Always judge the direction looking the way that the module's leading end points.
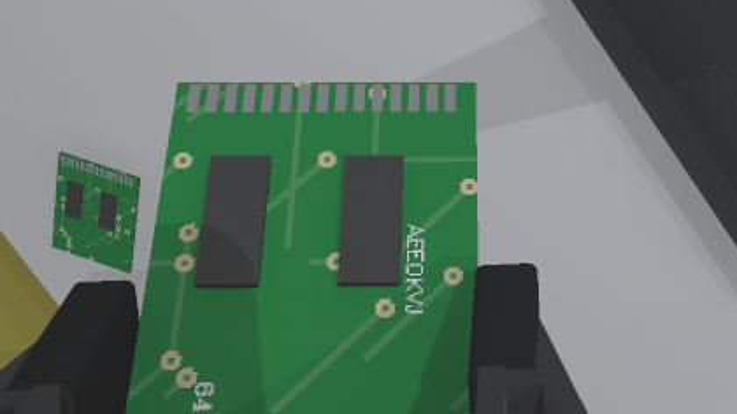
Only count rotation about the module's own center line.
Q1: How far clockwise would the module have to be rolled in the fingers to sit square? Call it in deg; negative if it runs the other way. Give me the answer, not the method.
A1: -5
